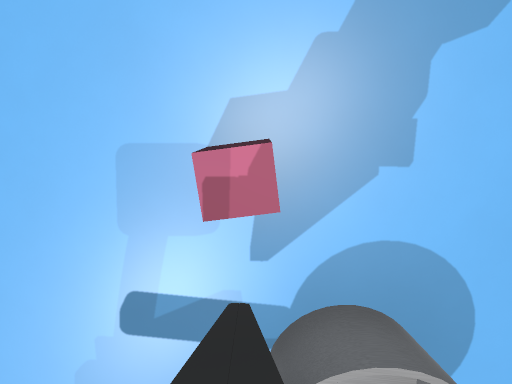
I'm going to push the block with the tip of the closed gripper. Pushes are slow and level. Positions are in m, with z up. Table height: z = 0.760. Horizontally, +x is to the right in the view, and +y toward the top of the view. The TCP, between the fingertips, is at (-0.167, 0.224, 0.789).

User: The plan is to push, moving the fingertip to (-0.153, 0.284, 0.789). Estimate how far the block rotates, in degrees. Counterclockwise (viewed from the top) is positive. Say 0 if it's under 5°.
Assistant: 17

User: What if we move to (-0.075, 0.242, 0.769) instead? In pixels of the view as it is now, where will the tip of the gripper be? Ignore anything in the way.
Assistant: (401, 260)

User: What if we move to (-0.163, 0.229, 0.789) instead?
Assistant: (246, 299)

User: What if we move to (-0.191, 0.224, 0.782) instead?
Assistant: (195, 300)
